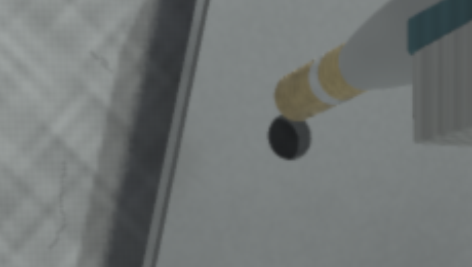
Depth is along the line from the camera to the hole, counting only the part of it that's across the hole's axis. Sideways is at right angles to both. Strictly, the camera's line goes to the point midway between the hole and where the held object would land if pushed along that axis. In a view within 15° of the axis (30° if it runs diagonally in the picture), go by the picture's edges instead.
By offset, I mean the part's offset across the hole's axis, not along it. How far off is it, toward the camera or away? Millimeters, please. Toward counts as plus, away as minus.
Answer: +6.0 mm

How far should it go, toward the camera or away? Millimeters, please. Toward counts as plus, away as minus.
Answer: -6.0 mm

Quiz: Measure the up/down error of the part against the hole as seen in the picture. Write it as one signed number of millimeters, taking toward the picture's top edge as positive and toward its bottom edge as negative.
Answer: +3.0 mm

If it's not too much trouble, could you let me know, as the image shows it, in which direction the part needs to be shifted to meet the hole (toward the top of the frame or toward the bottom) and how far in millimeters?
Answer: Toward the bottom of the frame, 3.0 mm

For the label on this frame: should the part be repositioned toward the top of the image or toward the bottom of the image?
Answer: Bottom
